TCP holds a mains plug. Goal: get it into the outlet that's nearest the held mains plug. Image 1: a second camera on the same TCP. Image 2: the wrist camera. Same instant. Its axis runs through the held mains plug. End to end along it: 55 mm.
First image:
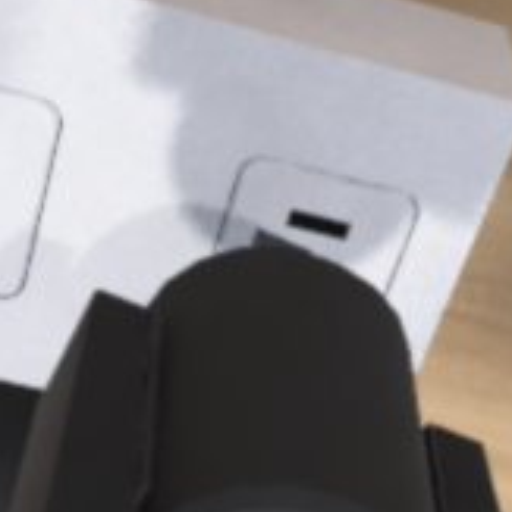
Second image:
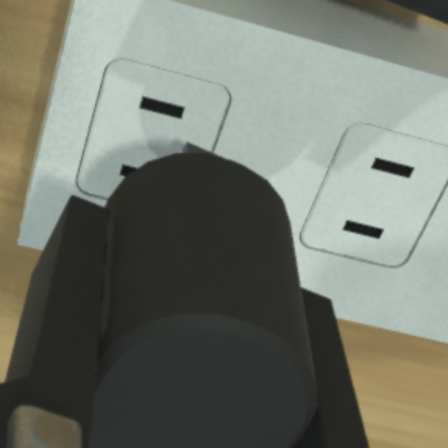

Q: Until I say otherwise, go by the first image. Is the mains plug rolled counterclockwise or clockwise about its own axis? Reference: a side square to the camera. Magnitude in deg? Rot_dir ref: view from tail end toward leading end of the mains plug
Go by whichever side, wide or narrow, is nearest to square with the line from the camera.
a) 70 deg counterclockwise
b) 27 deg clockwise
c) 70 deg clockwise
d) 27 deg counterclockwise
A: b
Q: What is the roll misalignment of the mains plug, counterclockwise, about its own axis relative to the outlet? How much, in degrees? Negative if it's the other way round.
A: -10
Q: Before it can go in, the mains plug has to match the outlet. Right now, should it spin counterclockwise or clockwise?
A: counterclockwise
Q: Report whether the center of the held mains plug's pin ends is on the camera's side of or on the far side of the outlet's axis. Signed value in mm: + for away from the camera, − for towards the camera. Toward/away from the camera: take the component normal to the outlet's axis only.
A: -3.1
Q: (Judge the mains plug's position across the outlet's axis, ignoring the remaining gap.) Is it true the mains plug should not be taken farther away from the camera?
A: No
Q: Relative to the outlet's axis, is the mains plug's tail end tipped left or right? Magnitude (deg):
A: 0 deg
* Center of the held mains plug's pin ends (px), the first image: [254, 289]
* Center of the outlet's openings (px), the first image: [301, 272]
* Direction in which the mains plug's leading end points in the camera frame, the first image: [-0.02, -0.65, 0.76]
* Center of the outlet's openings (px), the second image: [151, 142]
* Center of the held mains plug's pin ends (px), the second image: [184, 184]
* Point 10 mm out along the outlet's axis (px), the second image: [150, 174]
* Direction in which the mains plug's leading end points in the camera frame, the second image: [-0.02, -0.65, 0.76]
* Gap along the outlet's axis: 8.2 mm
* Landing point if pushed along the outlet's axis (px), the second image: [184, 157]
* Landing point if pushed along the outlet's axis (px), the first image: [254, 250]
